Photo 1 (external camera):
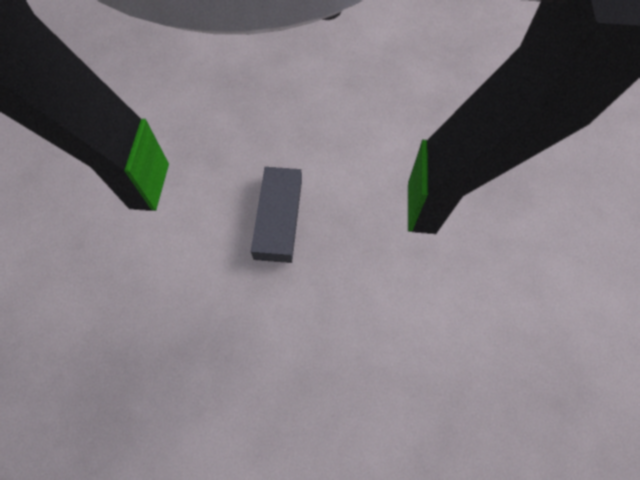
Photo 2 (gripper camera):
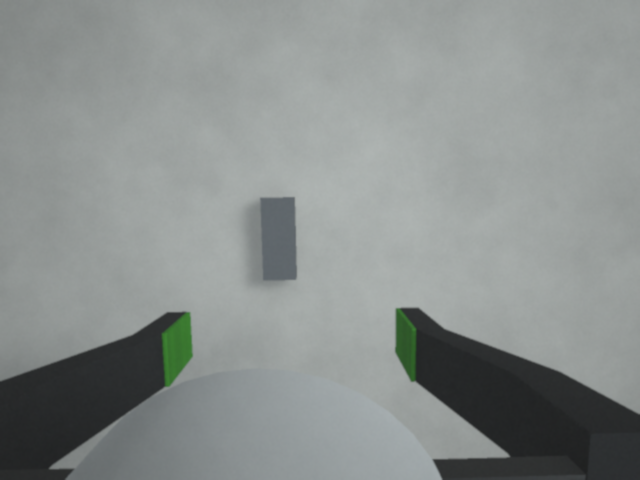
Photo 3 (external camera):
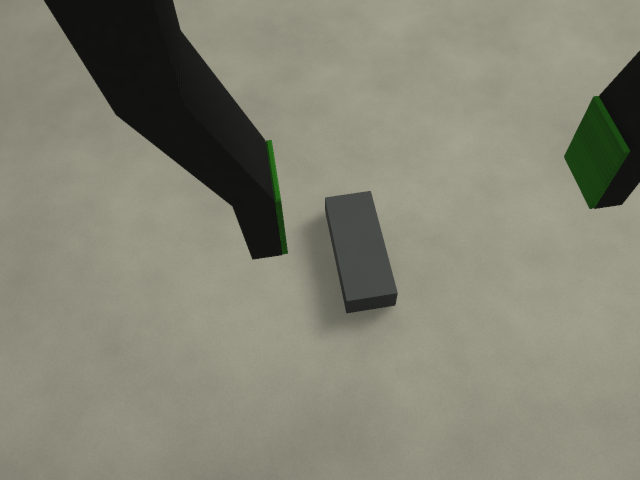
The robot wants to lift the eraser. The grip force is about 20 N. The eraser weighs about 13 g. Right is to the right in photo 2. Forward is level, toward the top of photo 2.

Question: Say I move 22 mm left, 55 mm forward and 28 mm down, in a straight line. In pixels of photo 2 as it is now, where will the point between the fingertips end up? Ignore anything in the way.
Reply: (255, 213)

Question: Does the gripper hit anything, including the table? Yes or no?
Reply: No

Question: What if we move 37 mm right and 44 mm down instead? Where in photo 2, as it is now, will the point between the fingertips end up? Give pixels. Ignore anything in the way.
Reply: (360, 304)

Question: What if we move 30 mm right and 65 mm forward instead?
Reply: (359, 192)

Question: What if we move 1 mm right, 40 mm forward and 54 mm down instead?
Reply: (299, 236)

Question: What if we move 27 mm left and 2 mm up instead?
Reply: (236, 334)

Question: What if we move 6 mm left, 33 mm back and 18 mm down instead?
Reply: (284, 379)

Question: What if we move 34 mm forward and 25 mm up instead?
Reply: (290, 272)

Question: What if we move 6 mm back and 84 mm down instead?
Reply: (300, 297)

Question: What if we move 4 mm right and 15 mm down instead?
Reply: (303, 321)
